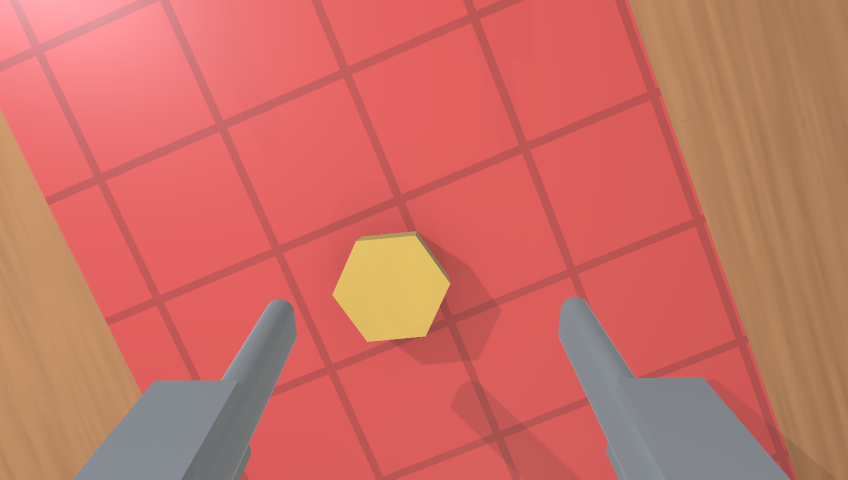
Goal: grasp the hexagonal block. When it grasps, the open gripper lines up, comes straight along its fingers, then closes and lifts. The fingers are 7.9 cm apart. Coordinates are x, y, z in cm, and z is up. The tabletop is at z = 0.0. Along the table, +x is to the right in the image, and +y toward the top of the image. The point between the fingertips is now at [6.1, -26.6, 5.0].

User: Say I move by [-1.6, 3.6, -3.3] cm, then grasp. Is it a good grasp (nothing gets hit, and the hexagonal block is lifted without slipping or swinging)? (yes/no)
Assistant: no
